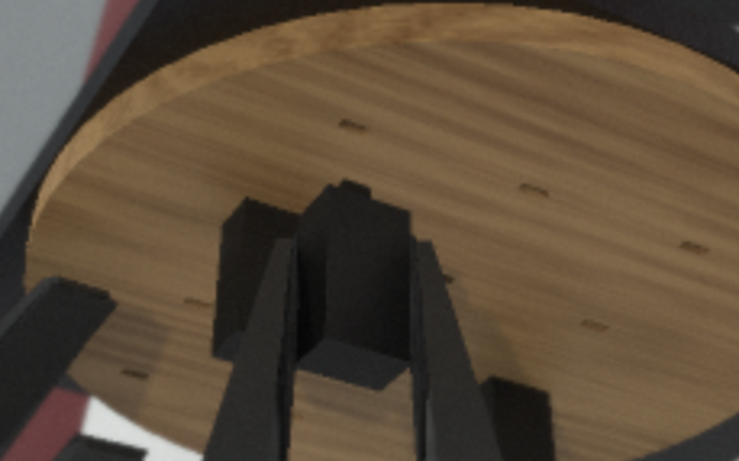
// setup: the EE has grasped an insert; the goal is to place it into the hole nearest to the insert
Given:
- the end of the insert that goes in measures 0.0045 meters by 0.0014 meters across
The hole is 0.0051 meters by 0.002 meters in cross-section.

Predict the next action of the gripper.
It's lined up and straight, so guide it straight in.
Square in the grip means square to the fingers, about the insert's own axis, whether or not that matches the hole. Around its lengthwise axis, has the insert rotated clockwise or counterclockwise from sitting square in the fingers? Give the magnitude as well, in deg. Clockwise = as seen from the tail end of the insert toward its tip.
Can't tell exactly from this view: probably between 58 deg clockwise and 19 deg clockwise. A closer look or another angle would help.
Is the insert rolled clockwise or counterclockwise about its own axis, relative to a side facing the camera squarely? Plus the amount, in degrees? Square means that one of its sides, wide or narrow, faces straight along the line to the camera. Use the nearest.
Unclear from this view: somewhere between 48 deg clockwise and 9 deg clockwise. I'd look again from closer, or from another side.
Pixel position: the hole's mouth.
(354, 128)
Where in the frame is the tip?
(355, 185)
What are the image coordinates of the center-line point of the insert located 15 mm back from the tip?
(354, 278)
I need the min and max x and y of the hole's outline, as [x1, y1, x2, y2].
[337, 119, 372, 136]
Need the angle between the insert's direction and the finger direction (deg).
28
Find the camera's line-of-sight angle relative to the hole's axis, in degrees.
51
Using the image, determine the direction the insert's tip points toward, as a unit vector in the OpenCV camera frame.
[0.00, -0.73, 0.68]
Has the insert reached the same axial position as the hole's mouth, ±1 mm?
No
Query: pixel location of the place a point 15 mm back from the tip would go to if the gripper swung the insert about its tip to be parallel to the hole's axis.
(354, 278)
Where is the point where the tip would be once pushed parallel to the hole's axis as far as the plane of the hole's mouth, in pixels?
(355, 127)
